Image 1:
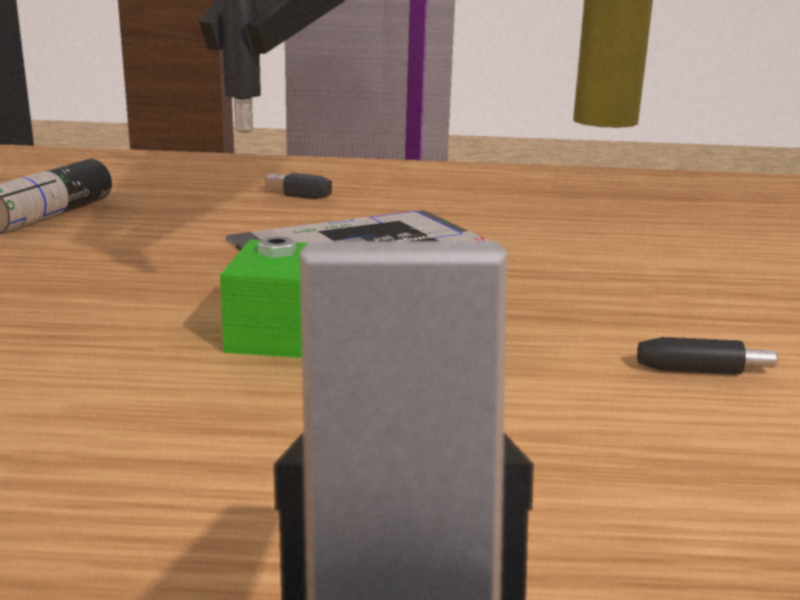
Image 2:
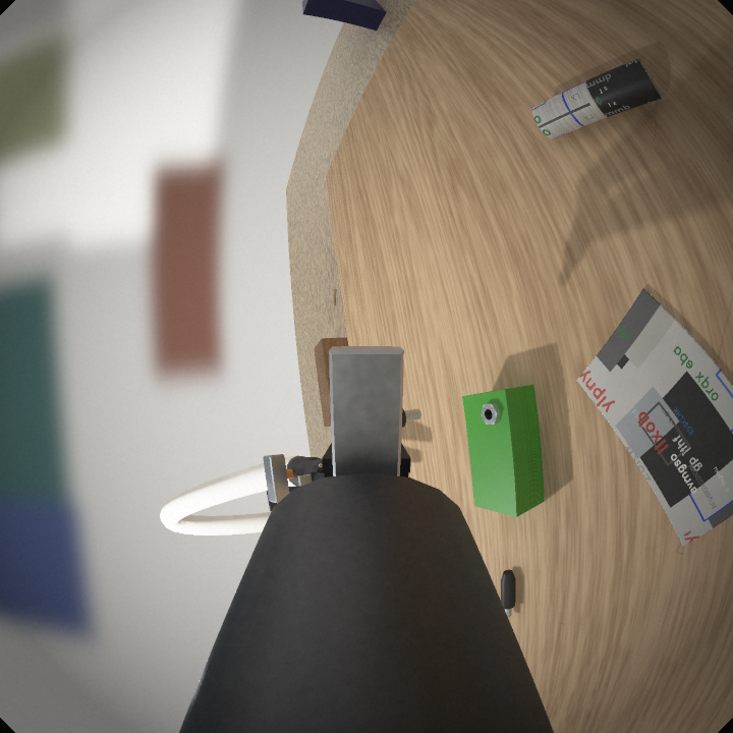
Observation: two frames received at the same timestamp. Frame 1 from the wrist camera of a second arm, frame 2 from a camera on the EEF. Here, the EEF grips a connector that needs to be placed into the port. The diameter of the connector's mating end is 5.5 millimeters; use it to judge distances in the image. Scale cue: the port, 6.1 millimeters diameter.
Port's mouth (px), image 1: [276, 241]
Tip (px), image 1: [244, 131]
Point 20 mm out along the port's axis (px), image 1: [275, 182]
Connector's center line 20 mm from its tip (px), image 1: [241, 64]
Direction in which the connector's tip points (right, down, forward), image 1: [-0.03, 0.93, 0.36]
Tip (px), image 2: [419, 413]
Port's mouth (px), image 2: [488, 414]
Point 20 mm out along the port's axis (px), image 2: [461, 420]
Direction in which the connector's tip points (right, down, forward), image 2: [0.92, -0.07, 0.39]
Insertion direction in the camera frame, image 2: [0.92, -0.07, 0.39]
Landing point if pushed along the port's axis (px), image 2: [473, 404]
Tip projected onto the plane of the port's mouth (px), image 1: [248, 250]

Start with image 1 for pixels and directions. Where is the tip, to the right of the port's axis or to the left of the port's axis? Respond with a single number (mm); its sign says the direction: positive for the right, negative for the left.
-9

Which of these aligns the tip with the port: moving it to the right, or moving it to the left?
Right

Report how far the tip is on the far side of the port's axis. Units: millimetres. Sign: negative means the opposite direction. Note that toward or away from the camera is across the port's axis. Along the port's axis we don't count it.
-9

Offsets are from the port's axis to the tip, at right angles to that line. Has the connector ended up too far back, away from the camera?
No

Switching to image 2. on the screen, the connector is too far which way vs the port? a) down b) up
b

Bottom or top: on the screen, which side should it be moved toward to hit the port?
bottom

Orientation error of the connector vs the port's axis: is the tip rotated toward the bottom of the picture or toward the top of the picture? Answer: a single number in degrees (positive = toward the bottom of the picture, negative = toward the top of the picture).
0
